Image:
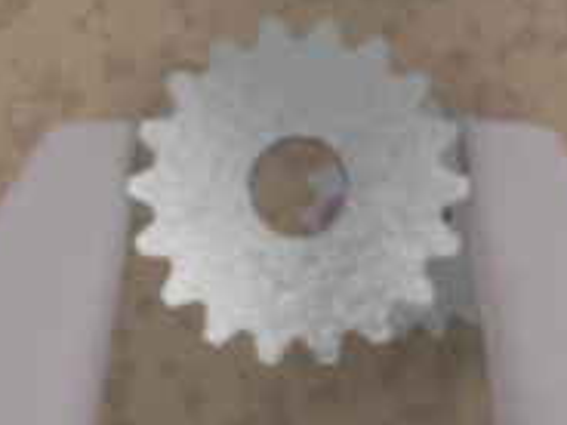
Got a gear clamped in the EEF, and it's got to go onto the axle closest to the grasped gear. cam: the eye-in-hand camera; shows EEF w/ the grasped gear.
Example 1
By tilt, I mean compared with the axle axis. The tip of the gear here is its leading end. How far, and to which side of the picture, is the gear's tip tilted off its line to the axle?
9° to the left
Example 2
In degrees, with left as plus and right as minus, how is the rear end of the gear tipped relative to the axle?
-9°
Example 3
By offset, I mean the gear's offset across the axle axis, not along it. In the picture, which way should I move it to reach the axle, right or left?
right
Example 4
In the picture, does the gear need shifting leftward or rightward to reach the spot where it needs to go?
It needs shifting rightward.
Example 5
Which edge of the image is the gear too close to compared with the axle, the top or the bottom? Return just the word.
top
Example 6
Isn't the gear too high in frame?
Yes
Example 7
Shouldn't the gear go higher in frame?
No
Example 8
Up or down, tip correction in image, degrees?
Up 2°
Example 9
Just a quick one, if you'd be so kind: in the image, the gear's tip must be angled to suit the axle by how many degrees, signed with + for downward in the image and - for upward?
-2°
